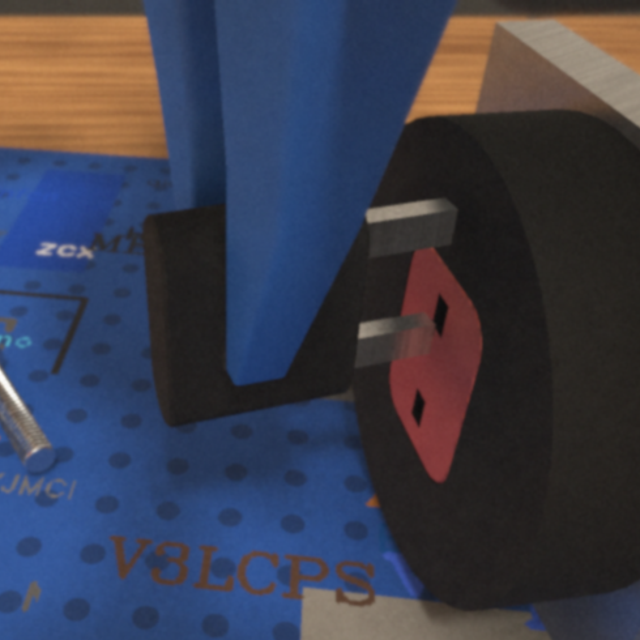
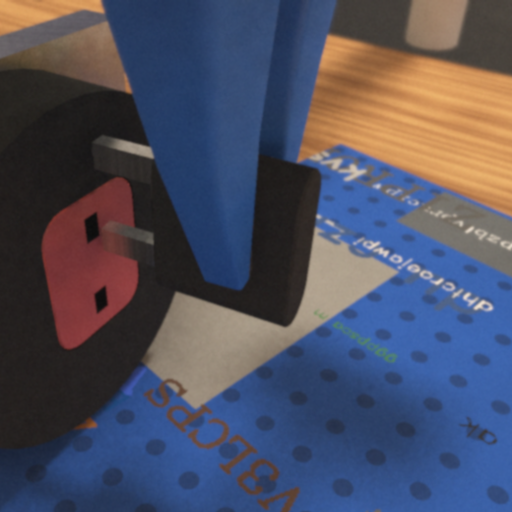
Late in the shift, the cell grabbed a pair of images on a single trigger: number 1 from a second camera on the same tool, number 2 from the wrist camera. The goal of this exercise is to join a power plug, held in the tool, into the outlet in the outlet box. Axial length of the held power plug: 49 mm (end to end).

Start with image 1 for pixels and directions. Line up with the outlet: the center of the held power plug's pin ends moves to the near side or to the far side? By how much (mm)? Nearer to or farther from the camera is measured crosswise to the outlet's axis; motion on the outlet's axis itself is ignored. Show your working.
Image 1: tip at (439, 279), outlet at (428, 363)
Image 2: tip at (101, 195), outlet at (96, 265)
Let g be the gap along the axis, d the offset away from image 1's camera, and s the offset downward in image 1
s ≈ -14.7 mm
In image 1 it looks -3.1 mm out along the axis: 0.92 g + 0.38 d + 0.02 s = -3.1
In image 2 it looks -15.1 mm across the axis (down is positive): 0.99 d + 0.12 s = -15.1
Solving: g = 2.5 mm, d = -13.5 mm
=> Far side, 13.5 mm
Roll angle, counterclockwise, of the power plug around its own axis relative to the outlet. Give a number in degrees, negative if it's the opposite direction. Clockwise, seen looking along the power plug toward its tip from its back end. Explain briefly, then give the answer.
Across its tip, its midline runs from (426, 346) to (454, 203)
Matched to the outlet, that would run from (426, 345) to (455, 203)
So it's rolled about 1° counterclockwise
=> 1
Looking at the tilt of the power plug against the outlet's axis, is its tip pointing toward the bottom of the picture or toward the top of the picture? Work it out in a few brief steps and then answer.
Tip at (439, 279)
30 mm back along its center line: (270, 308)
If it were straight, that would be at (265, 293)
The difference has a component of 16.4 px toward the bottom of the picture
At about 6.18 px/mm, that's 16.4 / 6.18 = 2.7 mm
Its back end leans asin(2.7 / 30) = 5° that way, so its tip points toward the top of the picture
=> Up
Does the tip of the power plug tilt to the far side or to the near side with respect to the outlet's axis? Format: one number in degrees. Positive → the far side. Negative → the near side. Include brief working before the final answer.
Tip at (439, 279)
30 mm back along its center line: (270, 308)
If it were straight, that would be at (265, 293)
The difference has a component of 3.1 px to the near side
At about 1.32 px/mm, that's 3.1 / 1.32 = 2.3 mm
Its back end leans asin(2.3 / 30) = 4° that way, so its tip points to the far side
=> 4
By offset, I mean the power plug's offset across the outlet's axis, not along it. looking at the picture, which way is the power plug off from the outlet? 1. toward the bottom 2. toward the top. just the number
2
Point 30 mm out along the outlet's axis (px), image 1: (270, 378)
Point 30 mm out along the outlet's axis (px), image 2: (198, 307)
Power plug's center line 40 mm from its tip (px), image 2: (263, 242)
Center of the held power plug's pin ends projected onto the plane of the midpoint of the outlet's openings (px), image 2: (92, 192)
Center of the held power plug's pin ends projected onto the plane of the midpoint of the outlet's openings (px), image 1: (453, 278)
